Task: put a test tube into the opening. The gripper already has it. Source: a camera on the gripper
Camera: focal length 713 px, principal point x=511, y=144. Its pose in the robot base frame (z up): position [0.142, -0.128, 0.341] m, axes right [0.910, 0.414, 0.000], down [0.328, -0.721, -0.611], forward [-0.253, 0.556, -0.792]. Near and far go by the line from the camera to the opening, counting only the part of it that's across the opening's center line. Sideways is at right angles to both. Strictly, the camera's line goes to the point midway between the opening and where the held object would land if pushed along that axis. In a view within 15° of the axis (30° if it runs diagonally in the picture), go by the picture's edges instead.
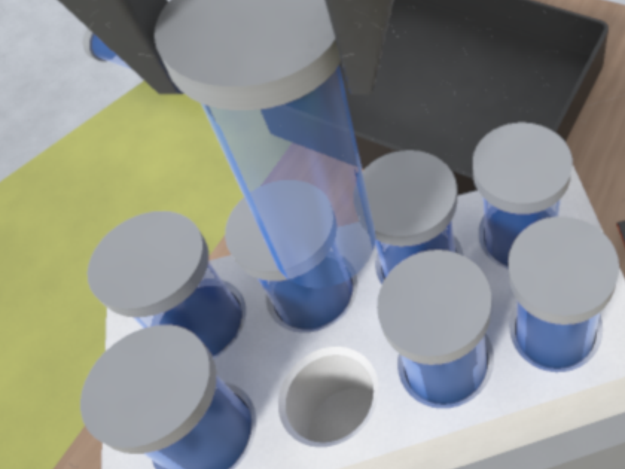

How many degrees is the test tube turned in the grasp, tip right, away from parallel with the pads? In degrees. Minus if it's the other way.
-2
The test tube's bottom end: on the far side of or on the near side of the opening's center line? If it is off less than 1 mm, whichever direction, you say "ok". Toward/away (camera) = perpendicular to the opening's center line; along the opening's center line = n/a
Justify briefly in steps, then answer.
Tip at x=325, y=243, opening at x=328, y=395
Gap along the axis ≈ 53.2 mm
Pushed straight in, it lands at x=364, y=338
Its miss has a component of 31.7 px to the far side
Scale that way ≈ 3.37 px/mm
Offset = 31.7 / 3.37 = 9.4 mm
=> far side
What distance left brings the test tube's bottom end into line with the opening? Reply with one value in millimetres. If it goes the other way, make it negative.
14.9
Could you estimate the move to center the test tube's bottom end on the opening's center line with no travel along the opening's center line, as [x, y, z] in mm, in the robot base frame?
[-0.3, -17.6, 0.0]
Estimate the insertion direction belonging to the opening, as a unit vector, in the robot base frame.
[0.00, 0.00, -1.00]
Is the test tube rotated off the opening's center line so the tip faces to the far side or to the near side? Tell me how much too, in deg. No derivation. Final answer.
far side, 1 degree
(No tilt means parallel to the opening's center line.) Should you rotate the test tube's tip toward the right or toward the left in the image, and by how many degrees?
Toward the right, 2°
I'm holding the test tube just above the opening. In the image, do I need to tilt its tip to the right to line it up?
Yes
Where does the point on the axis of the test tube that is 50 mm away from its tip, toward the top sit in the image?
x=275, y=95
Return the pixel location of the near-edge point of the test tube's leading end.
x=344, y=279
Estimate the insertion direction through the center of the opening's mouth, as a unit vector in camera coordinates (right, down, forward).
[0.00, 0.61, 0.79]
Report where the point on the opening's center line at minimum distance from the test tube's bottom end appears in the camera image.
x=277, y=310
